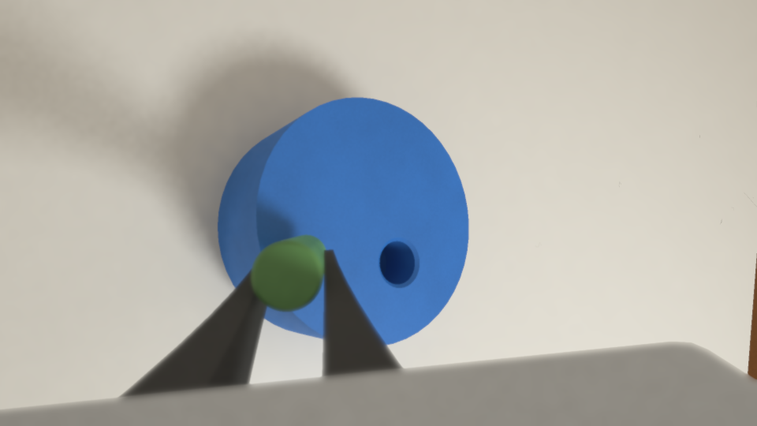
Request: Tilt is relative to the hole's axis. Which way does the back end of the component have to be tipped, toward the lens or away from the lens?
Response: Away from the lens

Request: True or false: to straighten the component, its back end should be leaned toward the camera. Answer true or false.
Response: false

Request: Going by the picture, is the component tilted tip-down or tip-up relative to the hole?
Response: tip-up

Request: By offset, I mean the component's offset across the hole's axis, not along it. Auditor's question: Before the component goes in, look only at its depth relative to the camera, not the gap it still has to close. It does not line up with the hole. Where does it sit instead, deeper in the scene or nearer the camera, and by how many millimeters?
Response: Nearer the camera, 50 mm

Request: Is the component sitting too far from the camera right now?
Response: No

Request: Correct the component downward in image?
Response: Yes

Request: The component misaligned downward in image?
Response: No
